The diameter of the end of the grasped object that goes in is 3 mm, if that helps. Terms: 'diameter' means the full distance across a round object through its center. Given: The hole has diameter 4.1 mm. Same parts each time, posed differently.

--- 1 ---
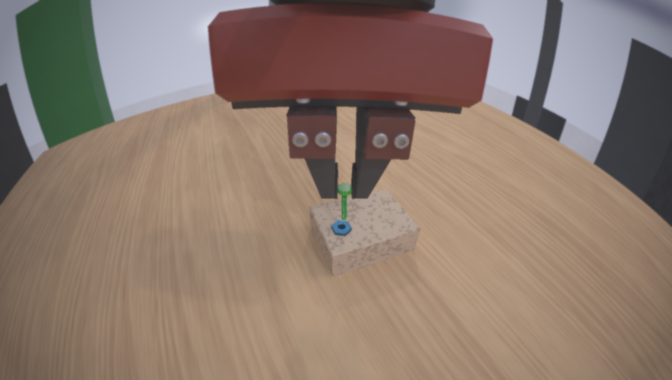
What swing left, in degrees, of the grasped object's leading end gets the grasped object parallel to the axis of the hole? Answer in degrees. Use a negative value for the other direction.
0.8
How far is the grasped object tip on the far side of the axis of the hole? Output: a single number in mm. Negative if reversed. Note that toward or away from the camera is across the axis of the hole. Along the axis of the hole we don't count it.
0.7
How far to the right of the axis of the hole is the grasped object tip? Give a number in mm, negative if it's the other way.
1.2
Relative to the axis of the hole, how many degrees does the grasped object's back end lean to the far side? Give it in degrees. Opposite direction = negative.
-0.8
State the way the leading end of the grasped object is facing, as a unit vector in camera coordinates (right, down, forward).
[0.01, 0.79, 0.61]

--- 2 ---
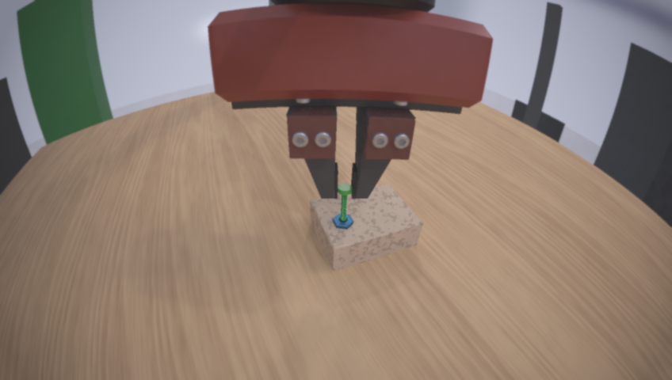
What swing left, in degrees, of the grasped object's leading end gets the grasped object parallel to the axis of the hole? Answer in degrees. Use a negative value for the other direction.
0.0
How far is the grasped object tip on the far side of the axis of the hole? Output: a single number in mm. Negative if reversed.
0.0
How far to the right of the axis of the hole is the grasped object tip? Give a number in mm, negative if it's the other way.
0.0
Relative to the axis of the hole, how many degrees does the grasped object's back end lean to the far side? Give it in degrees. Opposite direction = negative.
0.0
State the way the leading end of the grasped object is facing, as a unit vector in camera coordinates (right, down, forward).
[-0.02, 0.81, 0.59]

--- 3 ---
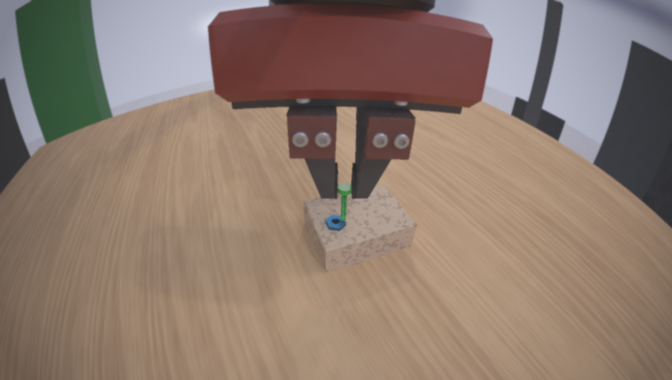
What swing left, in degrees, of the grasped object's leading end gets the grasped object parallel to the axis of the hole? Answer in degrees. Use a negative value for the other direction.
0.0
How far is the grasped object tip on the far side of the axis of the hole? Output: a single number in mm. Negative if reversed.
1.4
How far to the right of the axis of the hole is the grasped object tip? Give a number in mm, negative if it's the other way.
3.9
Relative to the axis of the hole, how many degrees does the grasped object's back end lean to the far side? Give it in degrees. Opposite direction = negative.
0.8
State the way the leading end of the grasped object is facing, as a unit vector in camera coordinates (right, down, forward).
[-0.02, 0.81, 0.59]

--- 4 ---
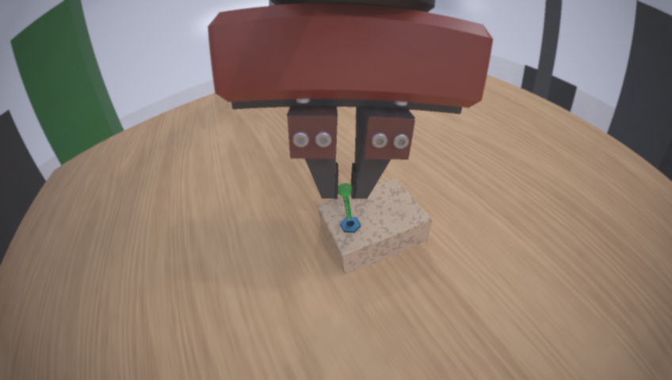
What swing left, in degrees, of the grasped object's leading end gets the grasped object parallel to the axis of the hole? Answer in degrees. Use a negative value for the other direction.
3.1
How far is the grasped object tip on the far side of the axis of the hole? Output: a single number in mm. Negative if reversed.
3.0
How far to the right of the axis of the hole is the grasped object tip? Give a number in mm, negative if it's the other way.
-0.2
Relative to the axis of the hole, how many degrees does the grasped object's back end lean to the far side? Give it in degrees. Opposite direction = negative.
0.1
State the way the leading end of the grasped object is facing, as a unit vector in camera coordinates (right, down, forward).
[0.15, 0.76, 0.64]

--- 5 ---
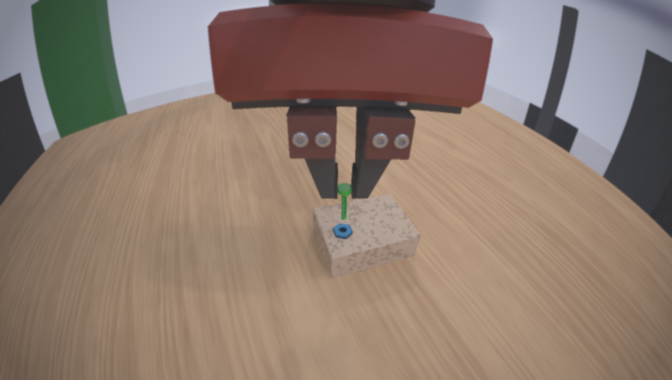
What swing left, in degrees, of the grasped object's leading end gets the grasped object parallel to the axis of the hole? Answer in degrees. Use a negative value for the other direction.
1.2
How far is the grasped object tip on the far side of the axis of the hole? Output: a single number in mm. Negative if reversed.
0.3
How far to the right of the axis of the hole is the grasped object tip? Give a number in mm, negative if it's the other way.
0.2
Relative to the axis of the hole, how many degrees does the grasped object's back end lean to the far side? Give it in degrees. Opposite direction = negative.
-1.8
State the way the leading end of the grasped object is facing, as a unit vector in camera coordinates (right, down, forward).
[0.00, 0.78, 0.62]
